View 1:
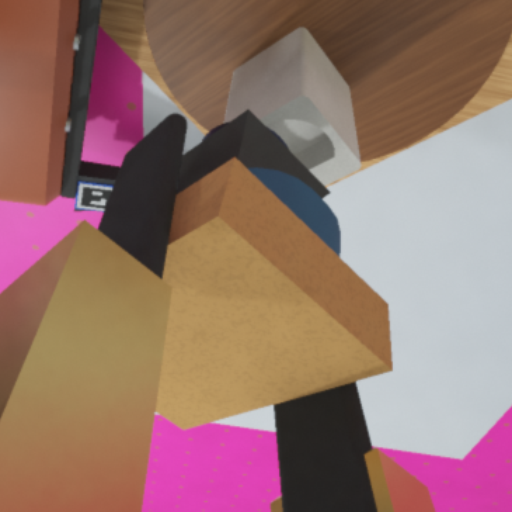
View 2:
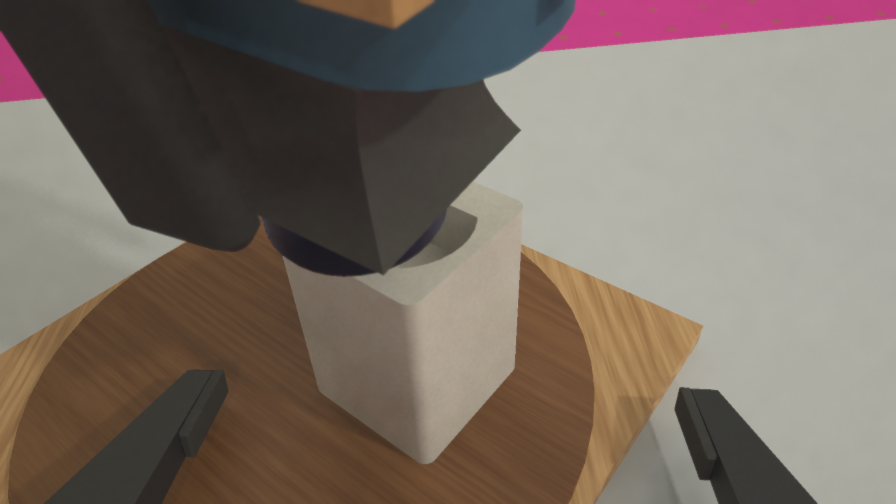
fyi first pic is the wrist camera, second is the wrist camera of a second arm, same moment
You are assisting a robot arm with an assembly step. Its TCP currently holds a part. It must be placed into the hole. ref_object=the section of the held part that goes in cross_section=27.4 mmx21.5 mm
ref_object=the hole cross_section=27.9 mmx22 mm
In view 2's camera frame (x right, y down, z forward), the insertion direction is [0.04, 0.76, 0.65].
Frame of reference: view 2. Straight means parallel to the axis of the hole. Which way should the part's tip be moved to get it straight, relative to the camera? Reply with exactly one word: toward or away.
toward
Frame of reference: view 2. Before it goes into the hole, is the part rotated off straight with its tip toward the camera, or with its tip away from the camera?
It's rotated with its tip away from the camera.
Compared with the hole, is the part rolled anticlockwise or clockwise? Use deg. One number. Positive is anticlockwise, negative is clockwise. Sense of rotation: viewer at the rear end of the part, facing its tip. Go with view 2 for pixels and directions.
5
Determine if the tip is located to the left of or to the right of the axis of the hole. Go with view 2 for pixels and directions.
Left
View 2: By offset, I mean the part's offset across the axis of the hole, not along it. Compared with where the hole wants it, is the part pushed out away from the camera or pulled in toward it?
Pulled in
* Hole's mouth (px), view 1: (290, 156)
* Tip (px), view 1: (245, 158)
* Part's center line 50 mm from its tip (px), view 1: (209, 299)
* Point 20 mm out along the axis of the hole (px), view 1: (289, 199)
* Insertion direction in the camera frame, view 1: [0.10, -0.62, 0.78]
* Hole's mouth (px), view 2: (400, 217)
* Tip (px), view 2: (357, 213)
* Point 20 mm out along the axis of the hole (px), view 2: (390, 118)
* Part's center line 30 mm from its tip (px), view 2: (324, 24)
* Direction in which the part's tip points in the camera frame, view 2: [0.03, 0.70, 0.71]
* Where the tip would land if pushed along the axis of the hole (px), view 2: (366, 272)
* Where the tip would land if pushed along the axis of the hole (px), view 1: (248, 133)
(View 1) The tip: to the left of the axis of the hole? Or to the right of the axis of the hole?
Left
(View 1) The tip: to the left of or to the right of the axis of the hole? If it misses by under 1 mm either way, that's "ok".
Left
